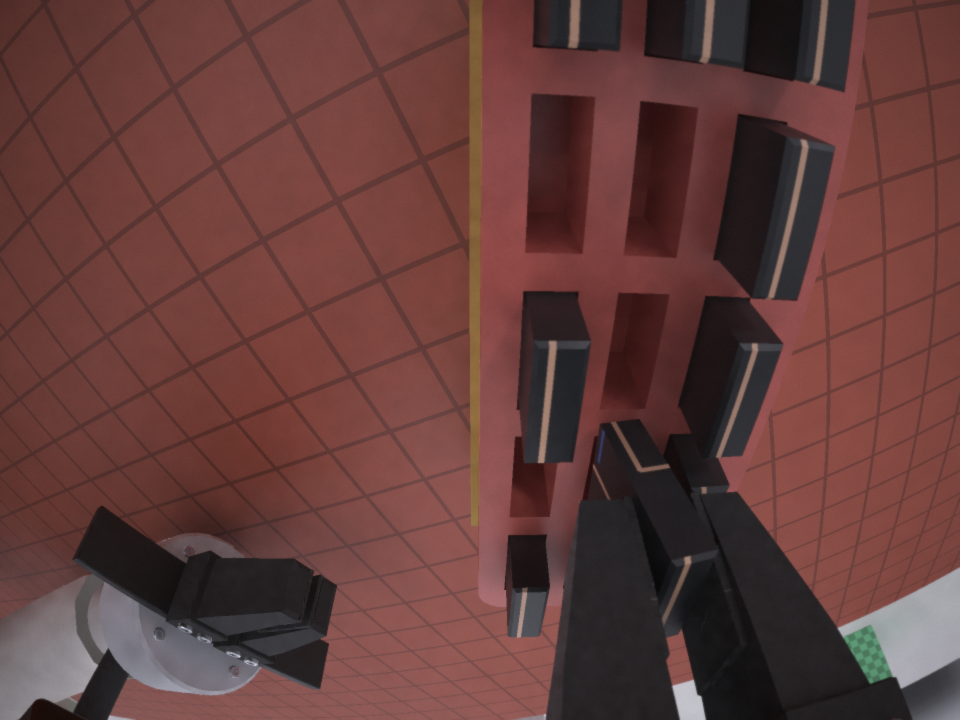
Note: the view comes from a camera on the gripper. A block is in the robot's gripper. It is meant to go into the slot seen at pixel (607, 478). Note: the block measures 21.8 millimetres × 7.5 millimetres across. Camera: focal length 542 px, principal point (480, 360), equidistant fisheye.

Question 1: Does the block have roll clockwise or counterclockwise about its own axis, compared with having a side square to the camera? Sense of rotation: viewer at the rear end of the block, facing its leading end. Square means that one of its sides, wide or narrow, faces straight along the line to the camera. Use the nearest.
Clockwise
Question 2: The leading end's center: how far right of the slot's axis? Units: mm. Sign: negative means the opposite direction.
1.1
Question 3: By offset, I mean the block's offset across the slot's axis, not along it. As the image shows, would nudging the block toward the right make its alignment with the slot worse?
Yes
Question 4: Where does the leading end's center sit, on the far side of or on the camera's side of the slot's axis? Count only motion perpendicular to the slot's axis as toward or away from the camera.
Camera's side
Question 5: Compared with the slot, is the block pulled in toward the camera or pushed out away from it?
Pulled in
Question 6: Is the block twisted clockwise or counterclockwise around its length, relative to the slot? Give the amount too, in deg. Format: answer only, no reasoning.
0 degrees
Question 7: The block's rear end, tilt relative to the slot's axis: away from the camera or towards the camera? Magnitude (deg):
Towards, 1 degree
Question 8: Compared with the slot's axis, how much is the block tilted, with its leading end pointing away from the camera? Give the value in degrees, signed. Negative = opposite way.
1
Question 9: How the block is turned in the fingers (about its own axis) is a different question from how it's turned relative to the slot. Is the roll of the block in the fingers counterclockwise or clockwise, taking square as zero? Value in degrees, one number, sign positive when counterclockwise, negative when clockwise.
0
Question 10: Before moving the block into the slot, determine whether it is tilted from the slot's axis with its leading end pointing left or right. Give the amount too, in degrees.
Left, 9 degrees
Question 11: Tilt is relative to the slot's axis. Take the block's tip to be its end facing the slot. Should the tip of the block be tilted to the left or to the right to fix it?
The tip should be tilted to the right.
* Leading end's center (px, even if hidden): (610, 465)
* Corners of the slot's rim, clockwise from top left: (594, 435), (638, 435), (617, 514), (578, 516)
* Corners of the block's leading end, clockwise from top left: (601, 423), (633, 420), (616, 501), (588, 505)
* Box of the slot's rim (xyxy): [578, 435, 638, 516]
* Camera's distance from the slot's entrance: 10.7 cm
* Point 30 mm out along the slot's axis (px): (636, 611)
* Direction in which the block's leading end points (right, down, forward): [-0.15, -0.50, 0.85]
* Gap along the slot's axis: 1.5 mm
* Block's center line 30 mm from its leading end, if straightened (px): (642, 603)
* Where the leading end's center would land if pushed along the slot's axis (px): (608, 459)
